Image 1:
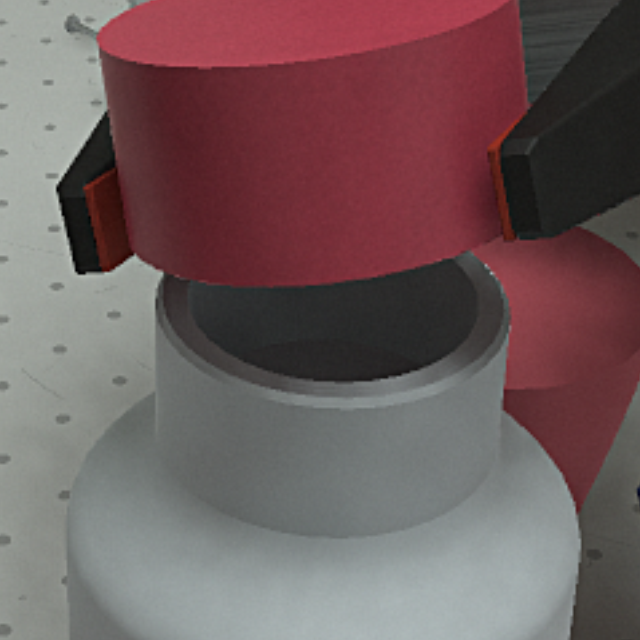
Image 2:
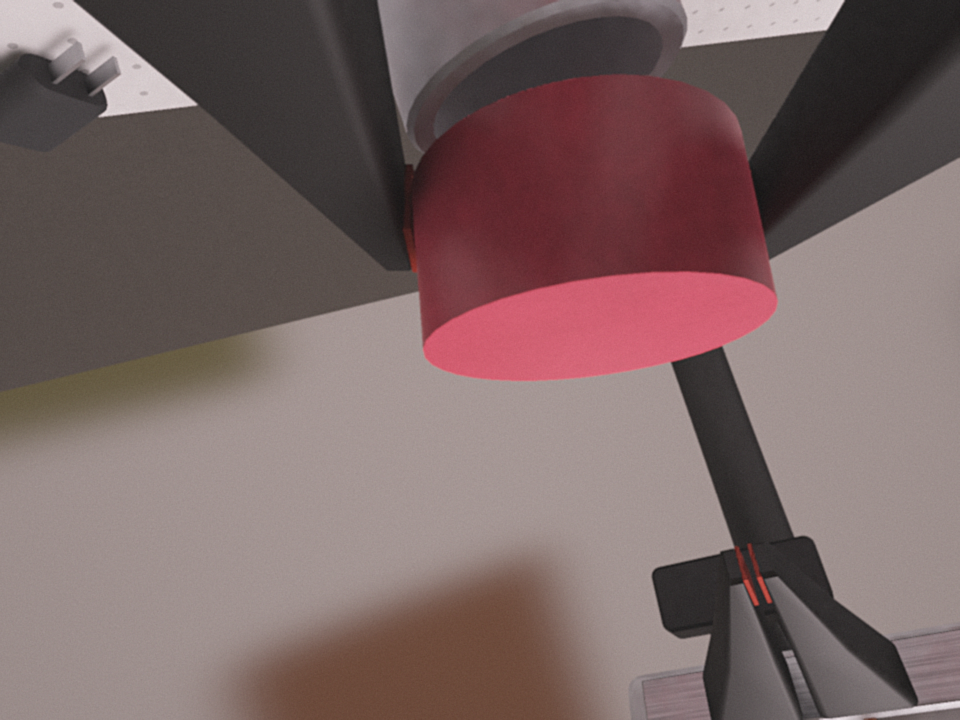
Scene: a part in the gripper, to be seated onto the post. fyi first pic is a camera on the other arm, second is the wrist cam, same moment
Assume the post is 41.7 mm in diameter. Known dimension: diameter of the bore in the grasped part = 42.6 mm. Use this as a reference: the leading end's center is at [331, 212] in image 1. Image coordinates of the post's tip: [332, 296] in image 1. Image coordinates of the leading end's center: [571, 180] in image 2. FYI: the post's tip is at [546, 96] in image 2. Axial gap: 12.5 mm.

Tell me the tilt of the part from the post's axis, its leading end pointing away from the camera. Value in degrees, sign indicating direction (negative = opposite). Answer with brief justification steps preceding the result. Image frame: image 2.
If it were straight, the part would be seen about 73° from end-on
It's seen about 61° from end-on
Its rear end leans 73 - 61 = 12° closer to the camera, so its leading end points farther from the camera
So: +12
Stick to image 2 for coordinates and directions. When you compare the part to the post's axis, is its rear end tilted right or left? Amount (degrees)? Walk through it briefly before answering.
Leading end at [571, 180]
20 mm back along its center line: [590, 310]
If it were straight, that would be at [617, 310]
The difference has a component of 25.1 px left
At about 7.28 px/mm, that's 25.1 / 7.28 = 3.4 mm
Its rear end leans asin(3.4 / 20) = 10° that way, so its leading end points right
So: Left, 10 deg
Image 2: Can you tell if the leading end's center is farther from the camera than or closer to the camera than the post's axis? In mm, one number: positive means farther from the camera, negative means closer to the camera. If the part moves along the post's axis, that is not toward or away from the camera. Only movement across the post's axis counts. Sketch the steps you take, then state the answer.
Image 2: leading end at [571, 180], post at [546, 96]
Image 1: leading end at [331, 212], post at [332, 296]
Let g be the gap along the axis, d the offset away from image 2's camera, and s the offset to the right in image 2
s ≈ -0.6 mm
In image 2 it looks 12.1 mm out along the axis: 0.92 g + 0.4 d = 12.1
In image 1 it looks 9.5 mm out along the axis: 0.83 g - 0.56 d - 0.02 s = 9.5
Solving: g = 12.5 mm, d = 1.6 mm
So: +1.6
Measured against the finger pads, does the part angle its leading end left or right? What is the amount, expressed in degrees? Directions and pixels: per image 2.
Left, 5 deg
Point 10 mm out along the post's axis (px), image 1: [336, 224]
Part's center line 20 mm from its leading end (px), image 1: [309, 44]
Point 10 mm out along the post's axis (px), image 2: [569, 159]
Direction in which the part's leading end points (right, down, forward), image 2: [-0.09, -0.96, 0.25]
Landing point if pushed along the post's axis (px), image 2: [544, 102]
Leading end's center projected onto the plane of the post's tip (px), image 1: [326, 303]
